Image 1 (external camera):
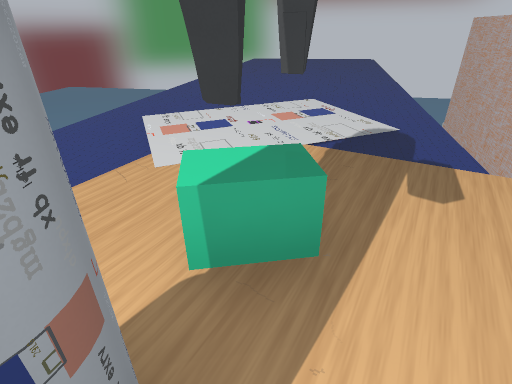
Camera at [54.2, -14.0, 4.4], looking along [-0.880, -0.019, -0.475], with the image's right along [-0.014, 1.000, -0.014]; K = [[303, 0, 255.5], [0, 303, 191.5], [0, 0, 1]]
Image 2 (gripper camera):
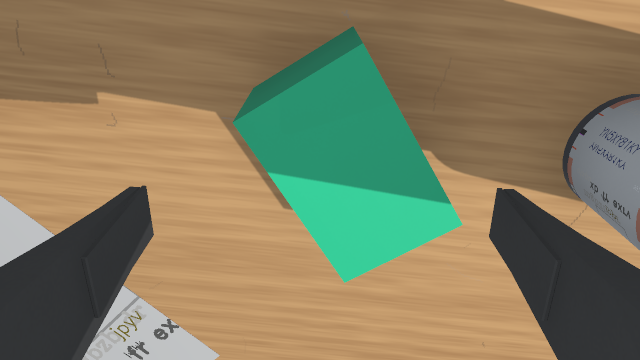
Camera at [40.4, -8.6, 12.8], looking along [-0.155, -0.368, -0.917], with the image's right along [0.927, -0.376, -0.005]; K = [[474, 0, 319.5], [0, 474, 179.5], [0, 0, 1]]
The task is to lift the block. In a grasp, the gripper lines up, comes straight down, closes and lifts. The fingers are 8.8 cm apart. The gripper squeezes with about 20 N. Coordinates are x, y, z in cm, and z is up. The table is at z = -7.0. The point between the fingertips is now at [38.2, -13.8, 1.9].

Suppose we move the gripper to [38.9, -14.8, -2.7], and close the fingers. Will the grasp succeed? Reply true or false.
true

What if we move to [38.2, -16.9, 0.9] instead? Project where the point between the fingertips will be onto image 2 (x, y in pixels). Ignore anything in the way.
[360, 283]

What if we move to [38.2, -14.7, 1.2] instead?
[333, 227]

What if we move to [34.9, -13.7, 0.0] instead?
[219, 218]

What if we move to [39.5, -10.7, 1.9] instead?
[324, 82]

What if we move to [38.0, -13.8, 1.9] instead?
[312, 214]

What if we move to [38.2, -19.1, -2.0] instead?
[375, 281]

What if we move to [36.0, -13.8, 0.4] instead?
[251, 212]
